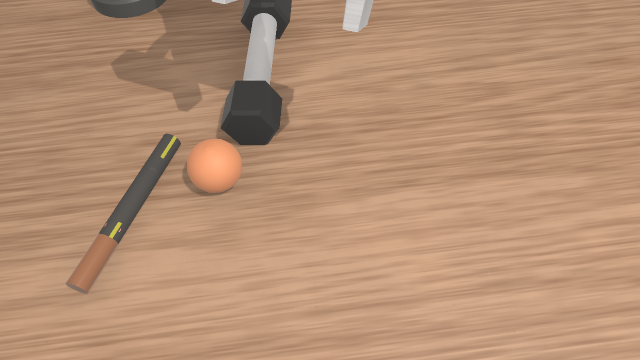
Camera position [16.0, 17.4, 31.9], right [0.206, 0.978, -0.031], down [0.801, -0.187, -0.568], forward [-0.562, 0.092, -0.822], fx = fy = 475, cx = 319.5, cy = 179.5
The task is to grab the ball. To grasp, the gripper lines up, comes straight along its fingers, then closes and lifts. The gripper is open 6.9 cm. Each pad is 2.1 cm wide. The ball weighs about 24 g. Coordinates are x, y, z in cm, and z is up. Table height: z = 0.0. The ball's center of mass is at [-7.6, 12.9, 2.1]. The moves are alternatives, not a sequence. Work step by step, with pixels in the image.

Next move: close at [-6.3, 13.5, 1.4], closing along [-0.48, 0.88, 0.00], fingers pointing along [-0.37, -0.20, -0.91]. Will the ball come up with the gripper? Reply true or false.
Open fingertips: [187, 207] and [260, 158]
Their height above the table: 1.4 cm
Way in: clear.
The fingers overlap it by 2.1 cm from their tips.
Width at the pads: 3.9 cm
Once gripped, the pads press on it about 20° from head-on.
Weight: about 24 g
Center of mass: [214, 165]
The pads can hold that.
Answer: true

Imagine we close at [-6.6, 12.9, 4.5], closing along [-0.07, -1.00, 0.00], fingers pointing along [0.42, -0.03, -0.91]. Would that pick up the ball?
Open fingertips: [162, 163] and [256, 151]
Their height above the table: 4.5 cm
Way in: clear.
The fingers overlap it by 0.2 cm from their tips.
They meet a corner or a slope.
That's too steep for friction to hold.
Answer: No.

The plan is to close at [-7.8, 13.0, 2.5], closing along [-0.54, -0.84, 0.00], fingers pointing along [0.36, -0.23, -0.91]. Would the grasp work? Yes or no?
Open fingertips: [176, 149] and [254, 172]
Their height above the table: 2.5 cm
Way in: clear.
The fingers overlap it by 1.7 cm from their tips.
Width at the pads: 4.0 cm
Once gripped, the pads press on it about 10° from head-on.
Weight: about 24 g
Center of mass: [214, 165]
The pads can hold that.
Answer: Yes
